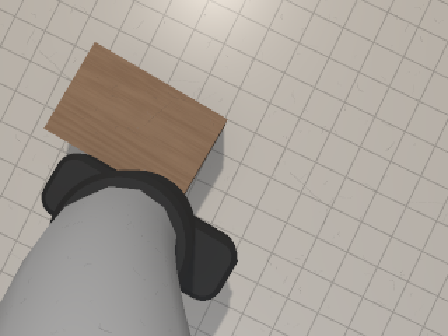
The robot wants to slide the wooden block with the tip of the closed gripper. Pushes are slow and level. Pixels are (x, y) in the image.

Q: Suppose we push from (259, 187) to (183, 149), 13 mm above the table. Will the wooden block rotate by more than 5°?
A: No
